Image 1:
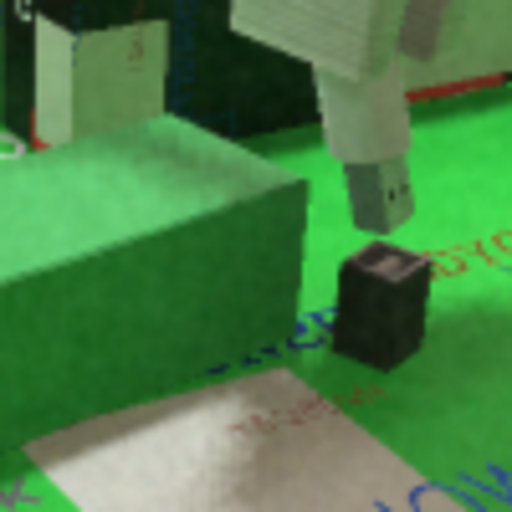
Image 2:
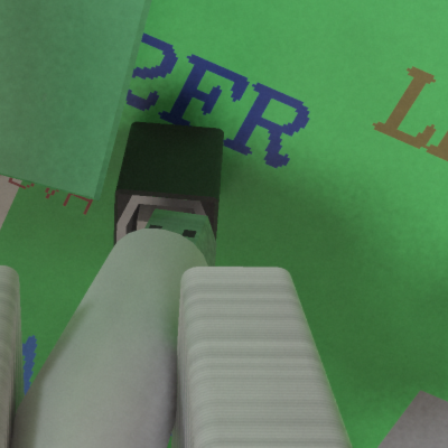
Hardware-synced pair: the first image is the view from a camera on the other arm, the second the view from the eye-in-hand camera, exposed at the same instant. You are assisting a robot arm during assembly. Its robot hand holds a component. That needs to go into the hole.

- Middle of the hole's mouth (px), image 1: (387, 259)
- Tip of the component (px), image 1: (382, 223)
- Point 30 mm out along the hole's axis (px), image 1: (406, 76)
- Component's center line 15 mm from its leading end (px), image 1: (368, 133)
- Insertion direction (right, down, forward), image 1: [0.00, 0.89, 0.45]
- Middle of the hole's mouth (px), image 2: (164, 235)
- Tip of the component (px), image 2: (179, 243)
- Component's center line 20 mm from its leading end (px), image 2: (140, 328)
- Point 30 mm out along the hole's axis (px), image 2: (134, 436)
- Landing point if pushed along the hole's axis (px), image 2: (182, 218)
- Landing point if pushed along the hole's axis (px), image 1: (380, 250)
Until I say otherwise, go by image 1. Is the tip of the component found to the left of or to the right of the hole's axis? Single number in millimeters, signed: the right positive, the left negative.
-1.3
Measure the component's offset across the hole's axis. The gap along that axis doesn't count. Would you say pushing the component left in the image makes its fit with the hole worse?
Yes
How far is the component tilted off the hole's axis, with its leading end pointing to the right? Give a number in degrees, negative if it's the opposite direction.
14.1
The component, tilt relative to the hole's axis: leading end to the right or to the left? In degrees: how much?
14.1 degrees right
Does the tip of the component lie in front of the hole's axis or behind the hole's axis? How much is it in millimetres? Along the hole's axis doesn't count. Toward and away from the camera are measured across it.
2.8 mm behind
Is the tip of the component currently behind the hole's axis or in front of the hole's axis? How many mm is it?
2.8 mm behind
